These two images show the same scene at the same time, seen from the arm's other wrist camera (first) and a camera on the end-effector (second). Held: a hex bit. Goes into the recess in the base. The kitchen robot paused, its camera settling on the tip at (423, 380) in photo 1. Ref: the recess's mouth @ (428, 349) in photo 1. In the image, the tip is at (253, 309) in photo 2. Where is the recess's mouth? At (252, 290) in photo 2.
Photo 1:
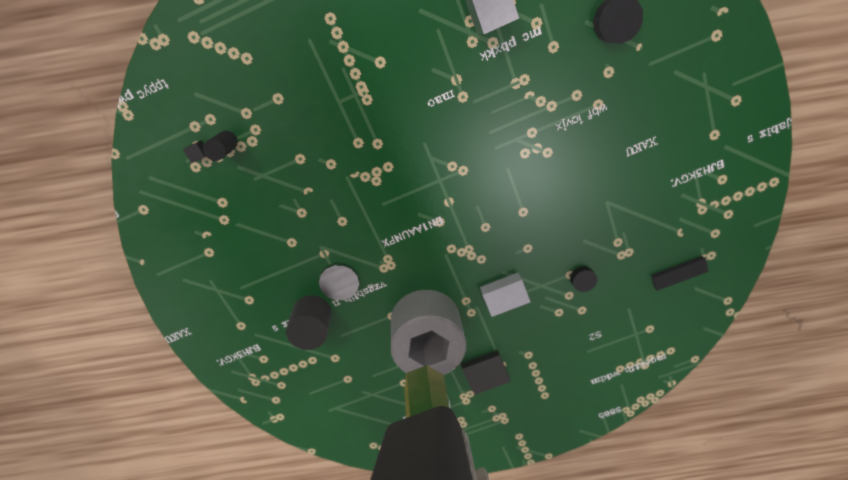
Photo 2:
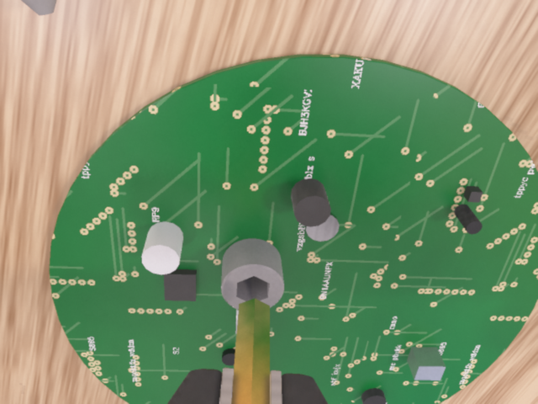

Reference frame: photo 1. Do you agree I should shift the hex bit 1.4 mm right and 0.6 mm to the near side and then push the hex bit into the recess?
No. Tilt the hex bit's rear end 3 degrees to the near side, pivoting on its tip. Then make that move, and push it straight in.
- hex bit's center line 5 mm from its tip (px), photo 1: (426, 402)
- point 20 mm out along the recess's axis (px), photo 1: (439, 435)
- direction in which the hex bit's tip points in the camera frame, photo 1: [-0.06, -0.44, 0.89]
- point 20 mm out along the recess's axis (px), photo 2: (256, 367)
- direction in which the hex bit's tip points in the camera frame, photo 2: [0.00, -0.52, 0.85]
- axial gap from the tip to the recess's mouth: 7.4 mm
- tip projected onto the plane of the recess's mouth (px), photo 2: (252, 284)
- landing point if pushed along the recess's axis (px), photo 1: (421, 352)
